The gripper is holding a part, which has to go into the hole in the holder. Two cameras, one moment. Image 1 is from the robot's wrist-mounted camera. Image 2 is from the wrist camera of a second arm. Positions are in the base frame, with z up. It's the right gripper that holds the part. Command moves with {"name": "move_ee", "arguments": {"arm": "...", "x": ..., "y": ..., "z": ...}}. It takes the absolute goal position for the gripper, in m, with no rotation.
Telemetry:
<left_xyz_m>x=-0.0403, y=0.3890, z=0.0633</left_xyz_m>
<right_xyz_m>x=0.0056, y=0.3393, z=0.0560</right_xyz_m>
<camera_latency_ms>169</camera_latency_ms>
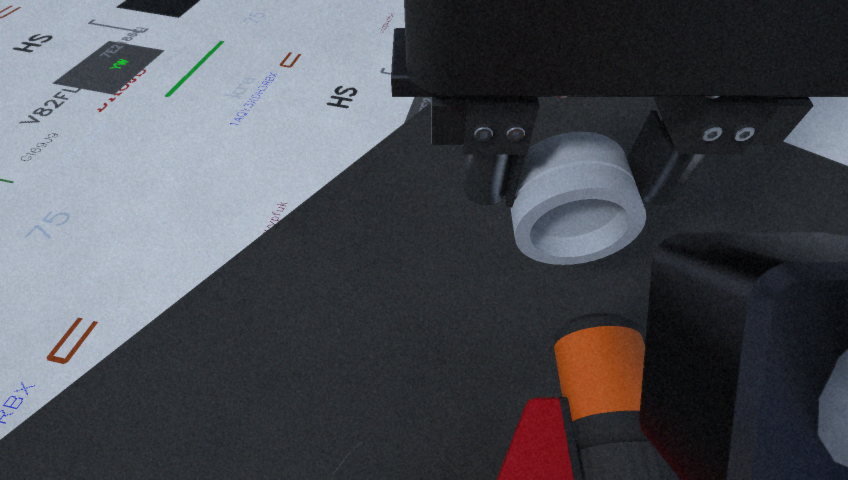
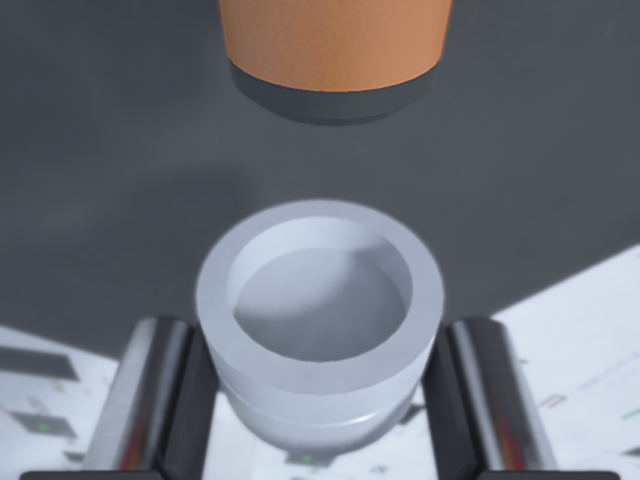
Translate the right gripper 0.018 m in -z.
{"name": "move_ee", "arguments": {"arm": "right", "x": 0.0056, "y": 0.3393, "z": 0.0380}}
